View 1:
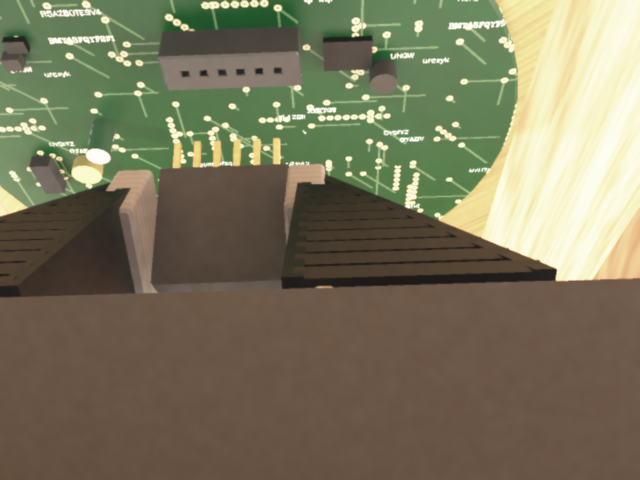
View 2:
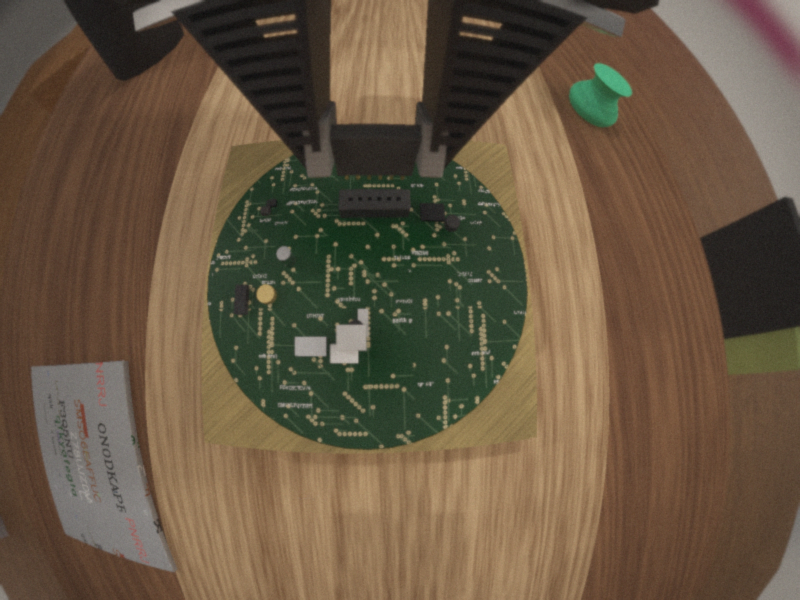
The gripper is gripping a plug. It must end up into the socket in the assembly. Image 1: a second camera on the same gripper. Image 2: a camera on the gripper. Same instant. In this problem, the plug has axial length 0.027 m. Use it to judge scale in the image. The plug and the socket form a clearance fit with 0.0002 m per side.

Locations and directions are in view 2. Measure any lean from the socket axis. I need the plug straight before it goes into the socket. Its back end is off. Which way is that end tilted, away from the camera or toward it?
Toward the camera.
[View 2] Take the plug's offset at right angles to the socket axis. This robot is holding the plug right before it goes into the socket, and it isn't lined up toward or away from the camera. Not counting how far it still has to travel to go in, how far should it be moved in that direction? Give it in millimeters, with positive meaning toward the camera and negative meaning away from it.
-1.2 mm
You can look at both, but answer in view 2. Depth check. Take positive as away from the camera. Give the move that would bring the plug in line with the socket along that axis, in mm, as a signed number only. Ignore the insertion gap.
+1.2
